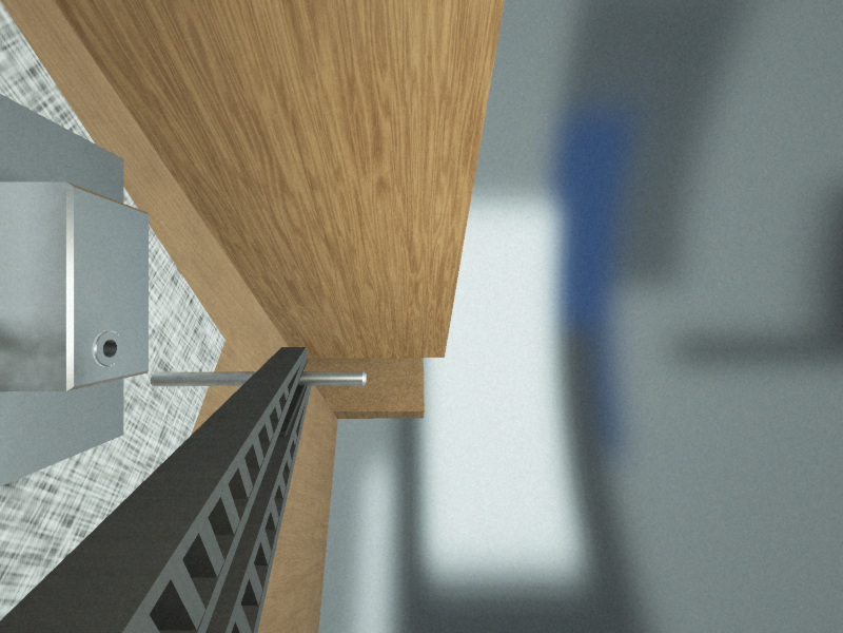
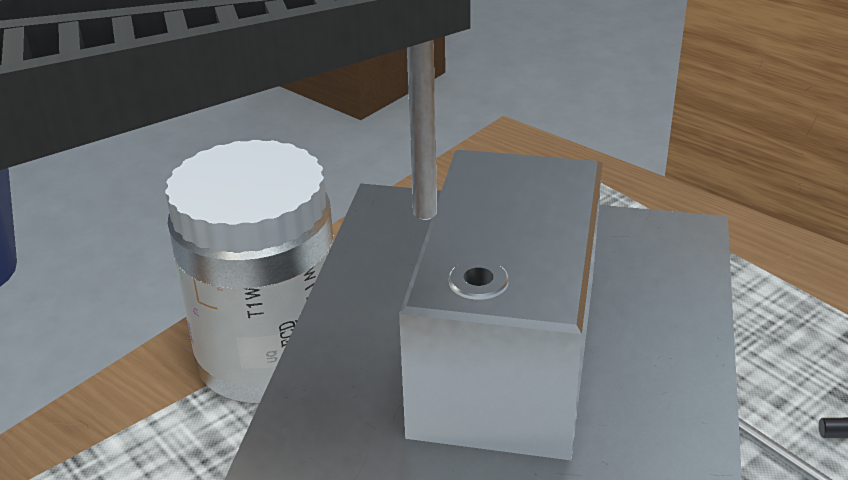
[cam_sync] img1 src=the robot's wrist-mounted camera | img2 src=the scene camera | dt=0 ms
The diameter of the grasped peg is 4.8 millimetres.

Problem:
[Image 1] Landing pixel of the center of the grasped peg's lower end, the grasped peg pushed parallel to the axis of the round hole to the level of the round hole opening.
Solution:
(88, 379)

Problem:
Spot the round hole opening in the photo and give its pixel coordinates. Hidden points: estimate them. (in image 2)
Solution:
(478, 276)

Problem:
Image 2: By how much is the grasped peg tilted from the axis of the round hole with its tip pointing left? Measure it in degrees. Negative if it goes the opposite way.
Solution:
0

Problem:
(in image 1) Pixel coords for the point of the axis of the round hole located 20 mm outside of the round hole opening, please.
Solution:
(166, 348)

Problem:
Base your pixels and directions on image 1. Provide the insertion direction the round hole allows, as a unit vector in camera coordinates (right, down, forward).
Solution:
[-1.00, 0.00, -0.01]

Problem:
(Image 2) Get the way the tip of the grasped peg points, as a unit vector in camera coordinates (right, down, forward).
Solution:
[0.02, 0.81, 0.58]

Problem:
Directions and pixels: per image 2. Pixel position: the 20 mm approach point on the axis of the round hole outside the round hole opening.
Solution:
(479, 198)

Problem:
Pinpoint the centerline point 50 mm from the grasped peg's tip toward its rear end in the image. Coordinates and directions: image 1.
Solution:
(302, 378)

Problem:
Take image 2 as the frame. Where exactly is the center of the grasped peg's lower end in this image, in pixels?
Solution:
(425, 215)

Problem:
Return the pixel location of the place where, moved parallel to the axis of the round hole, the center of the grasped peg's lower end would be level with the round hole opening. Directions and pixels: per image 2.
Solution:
(427, 299)

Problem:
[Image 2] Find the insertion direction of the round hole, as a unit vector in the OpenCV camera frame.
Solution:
[0.02, 0.81, 0.58]

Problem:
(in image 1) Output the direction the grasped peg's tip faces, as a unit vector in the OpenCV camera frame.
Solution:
[-1.00, 0.00, -0.01]

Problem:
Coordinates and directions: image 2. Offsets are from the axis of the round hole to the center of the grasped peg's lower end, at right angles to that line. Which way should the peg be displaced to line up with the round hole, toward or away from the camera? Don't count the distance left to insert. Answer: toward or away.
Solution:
away

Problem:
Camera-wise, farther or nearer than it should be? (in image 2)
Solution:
Nearer

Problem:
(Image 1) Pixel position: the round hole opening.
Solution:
(110, 348)

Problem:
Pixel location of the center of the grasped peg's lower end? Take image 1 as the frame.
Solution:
(152, 379)

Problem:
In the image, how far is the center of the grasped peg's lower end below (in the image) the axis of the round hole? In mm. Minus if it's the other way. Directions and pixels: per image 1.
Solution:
10.7

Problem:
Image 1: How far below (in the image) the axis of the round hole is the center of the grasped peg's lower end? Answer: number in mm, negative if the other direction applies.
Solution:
10.7

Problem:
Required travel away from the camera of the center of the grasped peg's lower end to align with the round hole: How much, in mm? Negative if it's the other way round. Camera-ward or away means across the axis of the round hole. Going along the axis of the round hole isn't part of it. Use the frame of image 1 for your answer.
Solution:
8.0

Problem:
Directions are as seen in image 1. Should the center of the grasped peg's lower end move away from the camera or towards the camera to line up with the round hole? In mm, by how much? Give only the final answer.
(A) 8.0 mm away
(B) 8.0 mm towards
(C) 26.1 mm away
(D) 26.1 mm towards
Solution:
A
